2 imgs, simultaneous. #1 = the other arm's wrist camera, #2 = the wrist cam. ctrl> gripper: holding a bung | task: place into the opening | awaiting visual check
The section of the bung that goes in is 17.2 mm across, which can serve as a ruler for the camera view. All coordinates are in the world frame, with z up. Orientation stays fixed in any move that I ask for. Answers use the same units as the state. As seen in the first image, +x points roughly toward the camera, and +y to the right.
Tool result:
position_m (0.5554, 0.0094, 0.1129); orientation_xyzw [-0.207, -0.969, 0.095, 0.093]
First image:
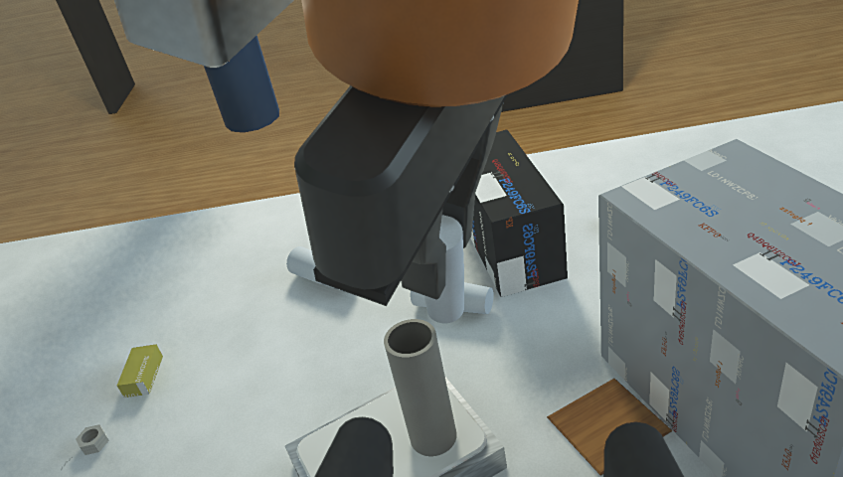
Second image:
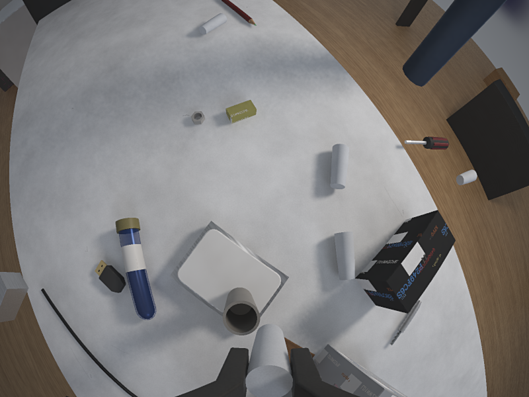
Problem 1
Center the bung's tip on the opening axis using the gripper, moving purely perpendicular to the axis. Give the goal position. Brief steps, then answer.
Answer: Now at (0.5554, 0.0094, 0.1129)
Move by (0.0099, -0.0150, 0.0000)
x: 0.5554 + 0.0099 = 0.5653
y: 0.0094 - 0.0150 = -0.0056
z: 0.1129 + 0.0000 = 0.1129
Answer: (0.5653, -0.0056, 0.1129)
